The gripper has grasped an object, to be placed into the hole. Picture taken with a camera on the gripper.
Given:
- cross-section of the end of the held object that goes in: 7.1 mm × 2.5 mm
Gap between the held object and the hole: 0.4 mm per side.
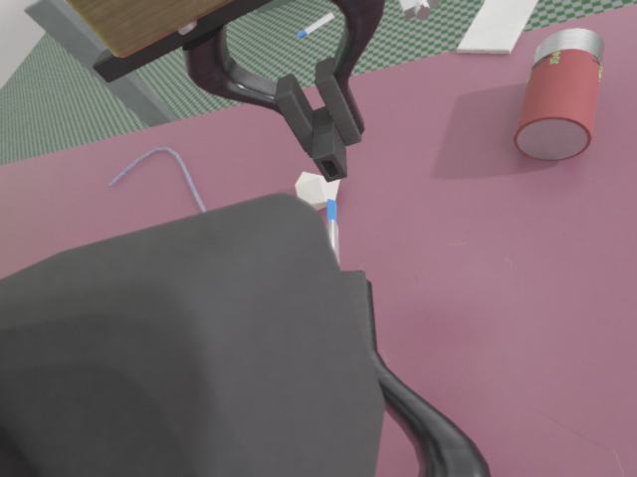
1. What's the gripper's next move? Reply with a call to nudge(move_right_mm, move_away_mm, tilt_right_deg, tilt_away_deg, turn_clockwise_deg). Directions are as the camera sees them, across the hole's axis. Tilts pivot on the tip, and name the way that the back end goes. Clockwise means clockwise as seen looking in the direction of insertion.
nudge(-0.1, -0.4, 0, 0, -21)
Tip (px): (331, 206)
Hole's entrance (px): (330, 168)
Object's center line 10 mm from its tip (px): (332, 234)
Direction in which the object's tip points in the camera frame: [0.00, -0.82, 0.58]
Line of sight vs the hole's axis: 45.5°
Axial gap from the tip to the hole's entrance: 14.3 mm
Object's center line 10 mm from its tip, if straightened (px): (332, 234)
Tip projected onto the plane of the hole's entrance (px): (331, 169)
